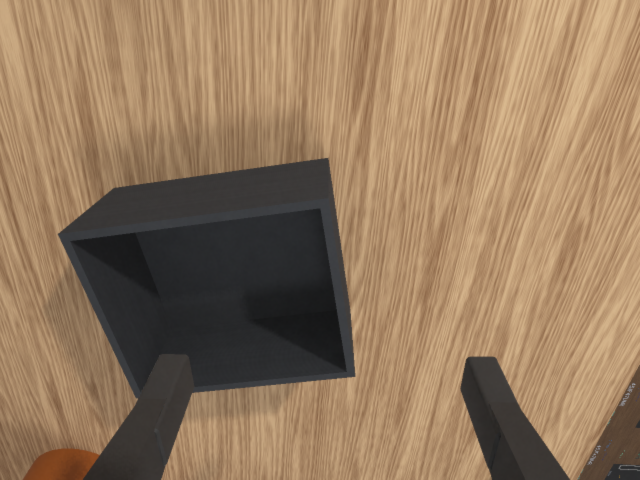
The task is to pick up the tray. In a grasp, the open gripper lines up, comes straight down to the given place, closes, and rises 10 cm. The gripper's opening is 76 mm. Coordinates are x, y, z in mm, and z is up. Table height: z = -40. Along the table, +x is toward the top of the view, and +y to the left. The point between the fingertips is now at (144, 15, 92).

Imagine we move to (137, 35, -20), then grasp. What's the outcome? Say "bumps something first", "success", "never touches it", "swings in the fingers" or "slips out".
success

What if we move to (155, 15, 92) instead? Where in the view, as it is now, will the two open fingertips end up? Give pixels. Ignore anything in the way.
(186, 340) and (468, 342)

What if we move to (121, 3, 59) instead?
(257, 352) and (461, 353)

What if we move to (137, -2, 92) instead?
(252, 388) and (517, 390)

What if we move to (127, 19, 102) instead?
(176, 442) and (448, 445)
